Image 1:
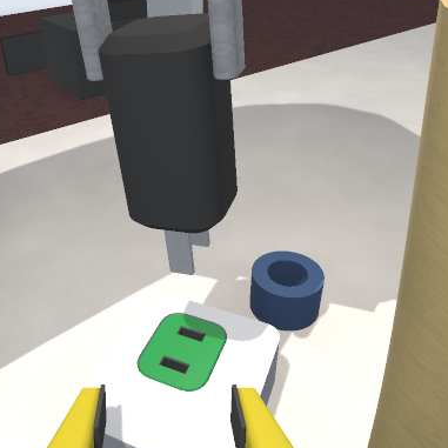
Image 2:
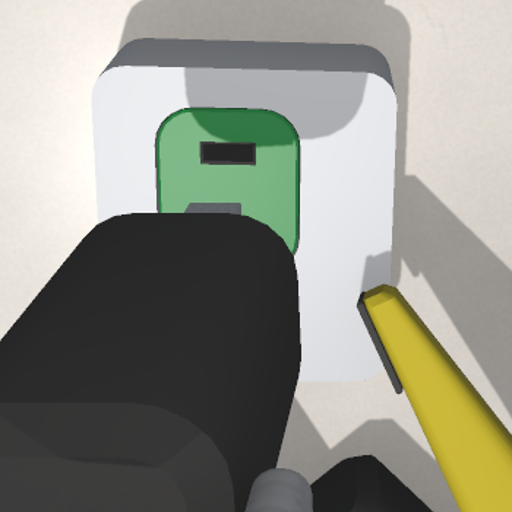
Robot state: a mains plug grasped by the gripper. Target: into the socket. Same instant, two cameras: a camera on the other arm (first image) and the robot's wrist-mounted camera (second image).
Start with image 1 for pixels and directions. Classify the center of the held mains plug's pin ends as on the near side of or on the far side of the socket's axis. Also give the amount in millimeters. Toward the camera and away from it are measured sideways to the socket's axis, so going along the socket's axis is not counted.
3 mm to the far side

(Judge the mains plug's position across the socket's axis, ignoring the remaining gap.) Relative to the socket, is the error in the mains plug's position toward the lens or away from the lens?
Away from the lens

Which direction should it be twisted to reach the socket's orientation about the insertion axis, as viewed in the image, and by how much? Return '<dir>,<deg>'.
clockwise,3

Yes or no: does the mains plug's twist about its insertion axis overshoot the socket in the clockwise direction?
No

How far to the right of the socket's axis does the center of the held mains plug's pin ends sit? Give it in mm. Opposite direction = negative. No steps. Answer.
3

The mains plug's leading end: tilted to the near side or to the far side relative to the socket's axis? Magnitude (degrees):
2° to the near side

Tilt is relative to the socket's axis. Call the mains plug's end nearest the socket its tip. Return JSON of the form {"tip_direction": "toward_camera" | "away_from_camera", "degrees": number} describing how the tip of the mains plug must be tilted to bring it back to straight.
{"tip_direction": "away_from_camera", "degrees": 2}

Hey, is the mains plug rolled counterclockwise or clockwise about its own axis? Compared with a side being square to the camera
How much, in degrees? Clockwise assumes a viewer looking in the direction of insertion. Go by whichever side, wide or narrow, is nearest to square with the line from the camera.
24° clockwise
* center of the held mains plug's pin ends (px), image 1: [191, 258]
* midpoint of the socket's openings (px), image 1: [183, 348]
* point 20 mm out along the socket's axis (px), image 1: [181, 299]
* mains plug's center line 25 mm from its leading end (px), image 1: [180, 176]
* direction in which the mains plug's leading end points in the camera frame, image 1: [0.13, 0.87, 0.48]
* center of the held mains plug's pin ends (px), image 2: [219, 254]
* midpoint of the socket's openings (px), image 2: [228, 192]
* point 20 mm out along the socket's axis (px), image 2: [216, 242]
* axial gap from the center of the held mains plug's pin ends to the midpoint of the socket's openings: 32 mm
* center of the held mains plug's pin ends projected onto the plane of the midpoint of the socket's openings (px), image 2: [238, 171]
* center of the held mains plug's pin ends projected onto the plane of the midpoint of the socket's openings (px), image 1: [192, 341]
